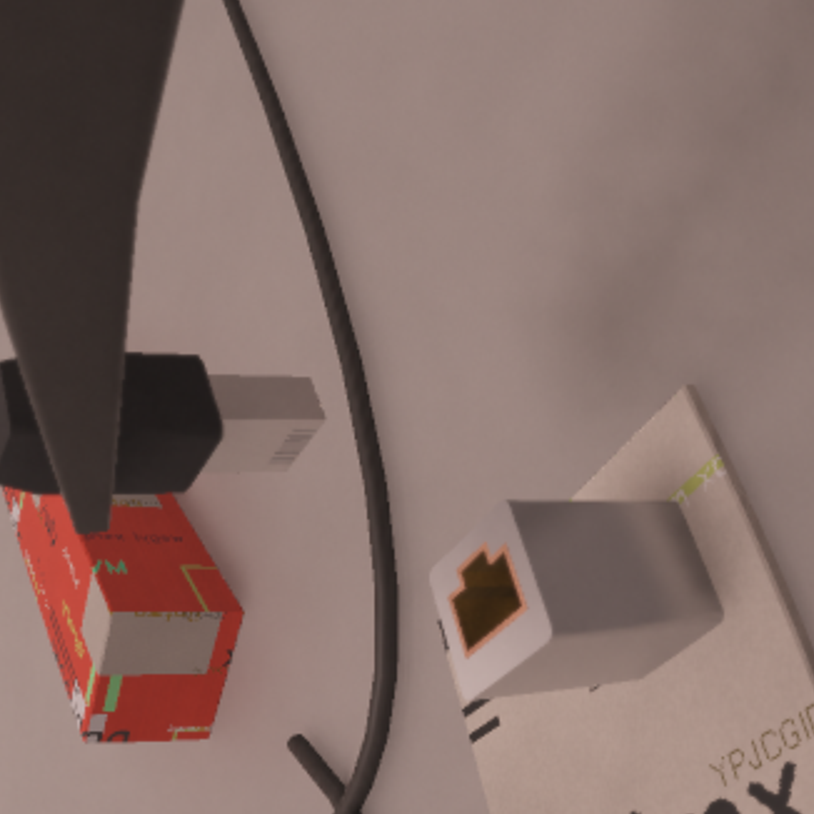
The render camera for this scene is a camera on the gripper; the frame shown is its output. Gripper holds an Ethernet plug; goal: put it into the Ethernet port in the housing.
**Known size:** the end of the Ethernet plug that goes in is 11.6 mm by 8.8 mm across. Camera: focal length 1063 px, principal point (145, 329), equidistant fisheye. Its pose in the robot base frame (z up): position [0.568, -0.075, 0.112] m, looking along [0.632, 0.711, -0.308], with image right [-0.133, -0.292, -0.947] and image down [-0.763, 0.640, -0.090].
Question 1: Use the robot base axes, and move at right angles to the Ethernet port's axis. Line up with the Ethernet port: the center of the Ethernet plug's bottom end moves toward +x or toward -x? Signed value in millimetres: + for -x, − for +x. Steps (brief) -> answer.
Move toward the bottom of the picture ≈ 21.8 mm, along [-0.85, 0.53, 0.00]
Move further from the camera ≈ -16.8 mm, along [0.53, 0.85, 0.00]
x: 21.8 × -0.85 + -16.8 × 0.53 = -27.4 mm
Answer: 27.4
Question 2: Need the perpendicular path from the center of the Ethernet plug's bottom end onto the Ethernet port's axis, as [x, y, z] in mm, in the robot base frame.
[-27.4, -2.9, 0.0]
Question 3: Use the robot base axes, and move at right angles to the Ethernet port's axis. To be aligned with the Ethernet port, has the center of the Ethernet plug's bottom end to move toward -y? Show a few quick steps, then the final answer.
Move toward the bottom of the picture ≈ 21.8 mm, along [-0.85, 0.53, 0.00]
Move further from the camera ≈ -16.8 mm, along [0.53, 0.85, 0.00]
y: 21.8 × 0.53 + -16.8 × 0.85 = -2.7 mm
Answer: yes
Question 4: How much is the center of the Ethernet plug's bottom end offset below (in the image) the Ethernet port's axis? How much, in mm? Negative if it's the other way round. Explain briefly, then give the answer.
Tip at (300, 425), Ethernet port at (485, 602)
Gap along the axis ≈ 17.6 mm
Pushed straight in, it lands at (415, 431)
Its miss has a component of 170.6 px toward the top of the picture
Scale that way ≈ 7.84 px/mm
Offset = 170.6 / 7.84 = 21.8 mm
Answer: -21.8
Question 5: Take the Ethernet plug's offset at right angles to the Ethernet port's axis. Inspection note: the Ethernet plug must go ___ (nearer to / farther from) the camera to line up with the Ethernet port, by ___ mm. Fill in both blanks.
Nearer to, 16.8 mm
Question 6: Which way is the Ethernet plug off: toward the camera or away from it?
Away from the camera, 16.8 mm.
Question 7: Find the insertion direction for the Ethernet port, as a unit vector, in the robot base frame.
[0.00, 0.00, -1.00]
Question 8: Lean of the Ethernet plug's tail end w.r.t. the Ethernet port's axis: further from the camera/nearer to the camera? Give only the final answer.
nearer
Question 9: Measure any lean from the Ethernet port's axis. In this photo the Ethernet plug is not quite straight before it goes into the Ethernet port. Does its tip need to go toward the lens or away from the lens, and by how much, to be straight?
Toward the lens, 4°
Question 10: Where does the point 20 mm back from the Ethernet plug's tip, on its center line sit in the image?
(156, 424)
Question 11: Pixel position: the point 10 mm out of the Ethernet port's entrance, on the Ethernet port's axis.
(417, 605)
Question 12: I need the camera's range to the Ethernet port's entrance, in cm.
13.1 cm
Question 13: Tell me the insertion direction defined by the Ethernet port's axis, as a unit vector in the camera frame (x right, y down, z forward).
[0.95, 0.09, 0.31]
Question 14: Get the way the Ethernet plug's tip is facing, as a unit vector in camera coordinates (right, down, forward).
[0.92, 0.04, 0.39]
